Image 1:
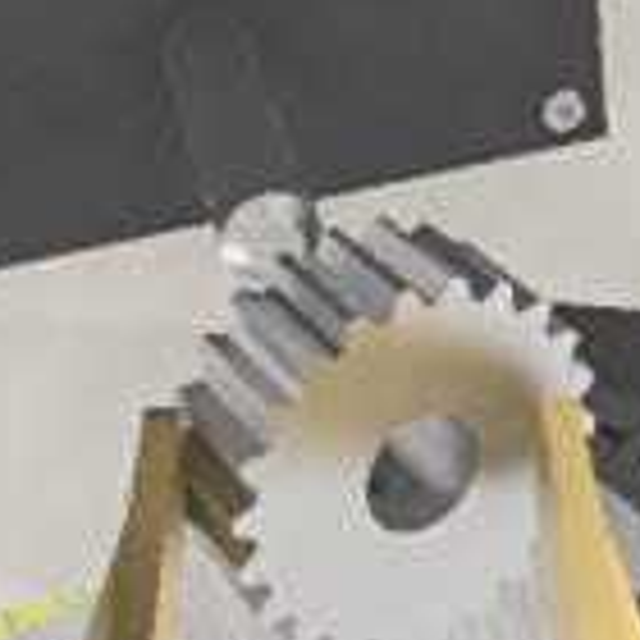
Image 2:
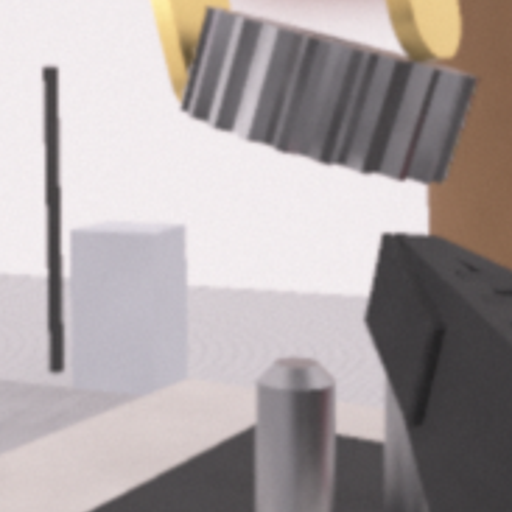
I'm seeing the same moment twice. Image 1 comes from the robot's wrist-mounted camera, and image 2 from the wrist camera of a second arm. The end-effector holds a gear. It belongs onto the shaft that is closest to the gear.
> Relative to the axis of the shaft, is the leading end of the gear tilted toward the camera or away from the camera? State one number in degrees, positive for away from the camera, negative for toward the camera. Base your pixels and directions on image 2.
5
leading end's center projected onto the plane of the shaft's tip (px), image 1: [287, 238]
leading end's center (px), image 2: [310, 141]
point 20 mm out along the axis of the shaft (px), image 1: [322, 379]
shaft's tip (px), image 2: [296, 362]
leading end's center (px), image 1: [348, 402]
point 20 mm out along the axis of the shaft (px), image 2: [297, 186]
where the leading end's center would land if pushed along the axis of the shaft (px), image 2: [308, 361]
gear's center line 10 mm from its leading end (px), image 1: [413, 464]
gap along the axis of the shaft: 24.9 mm
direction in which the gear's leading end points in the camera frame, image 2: [-0.24, 0.94, 0.26]
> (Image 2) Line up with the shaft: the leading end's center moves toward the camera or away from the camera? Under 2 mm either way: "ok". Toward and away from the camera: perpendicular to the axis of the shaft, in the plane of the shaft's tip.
ok
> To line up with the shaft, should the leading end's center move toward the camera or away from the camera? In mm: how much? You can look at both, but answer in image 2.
toward, 0.4 mm
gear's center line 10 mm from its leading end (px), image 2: [337, 53]
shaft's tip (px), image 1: [276, 250]
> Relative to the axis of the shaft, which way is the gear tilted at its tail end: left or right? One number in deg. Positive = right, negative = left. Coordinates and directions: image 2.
16
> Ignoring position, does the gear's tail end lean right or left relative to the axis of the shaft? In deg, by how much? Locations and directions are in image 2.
right, 16 deg
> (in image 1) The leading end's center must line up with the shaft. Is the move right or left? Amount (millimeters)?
left, 1.3 mm
